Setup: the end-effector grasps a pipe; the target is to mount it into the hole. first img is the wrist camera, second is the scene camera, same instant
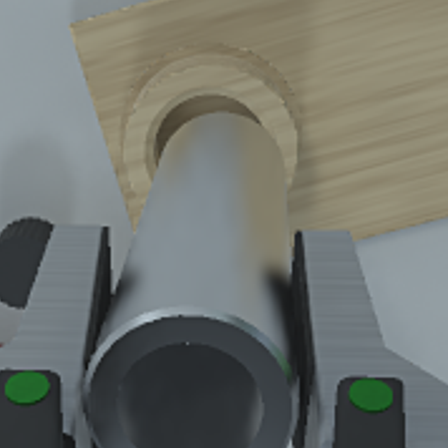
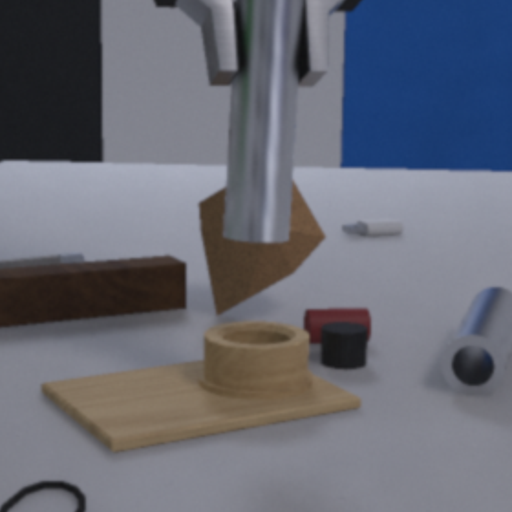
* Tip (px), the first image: [221, 175]
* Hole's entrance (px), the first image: [210, 153]
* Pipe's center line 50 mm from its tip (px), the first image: [207, 277]
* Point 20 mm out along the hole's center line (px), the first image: [211, 177]
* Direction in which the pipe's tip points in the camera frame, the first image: [0.07, -0.41, 0.91]
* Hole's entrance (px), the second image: [256, 333]
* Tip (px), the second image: [256, 237]
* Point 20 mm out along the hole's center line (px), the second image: [257, 280]
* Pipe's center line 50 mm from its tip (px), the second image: [264, 97]
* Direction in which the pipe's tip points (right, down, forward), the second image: [-0.06, 0.99, 0.14]
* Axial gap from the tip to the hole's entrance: 36.9 mm
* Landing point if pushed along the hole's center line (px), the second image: [254, 337]
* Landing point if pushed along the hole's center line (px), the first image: [219, 130]
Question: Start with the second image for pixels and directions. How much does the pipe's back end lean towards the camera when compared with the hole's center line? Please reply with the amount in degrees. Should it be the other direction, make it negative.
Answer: -2
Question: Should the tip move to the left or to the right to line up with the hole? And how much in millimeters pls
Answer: Right, 0.6 mm
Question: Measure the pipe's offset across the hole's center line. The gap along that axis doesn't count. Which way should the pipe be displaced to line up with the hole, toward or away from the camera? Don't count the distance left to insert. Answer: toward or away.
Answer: away
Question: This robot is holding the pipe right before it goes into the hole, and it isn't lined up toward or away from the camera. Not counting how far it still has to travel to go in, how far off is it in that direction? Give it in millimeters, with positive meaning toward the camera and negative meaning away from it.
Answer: +5.5 mm
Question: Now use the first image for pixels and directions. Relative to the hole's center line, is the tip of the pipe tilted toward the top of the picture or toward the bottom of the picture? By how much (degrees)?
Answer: Up, 1 degree
